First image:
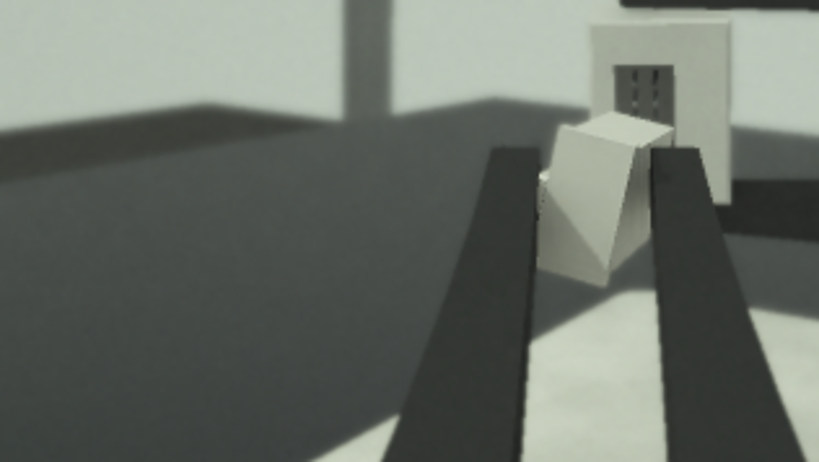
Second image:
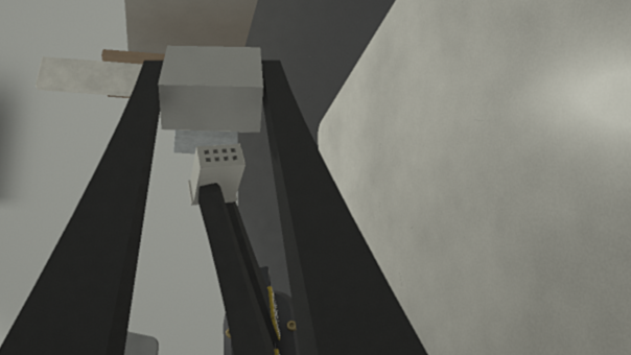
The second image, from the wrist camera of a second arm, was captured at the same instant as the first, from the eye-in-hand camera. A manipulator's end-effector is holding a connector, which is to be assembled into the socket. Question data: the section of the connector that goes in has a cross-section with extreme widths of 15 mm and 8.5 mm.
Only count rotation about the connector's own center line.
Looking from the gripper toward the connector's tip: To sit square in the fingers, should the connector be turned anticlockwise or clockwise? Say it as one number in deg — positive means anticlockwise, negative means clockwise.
13
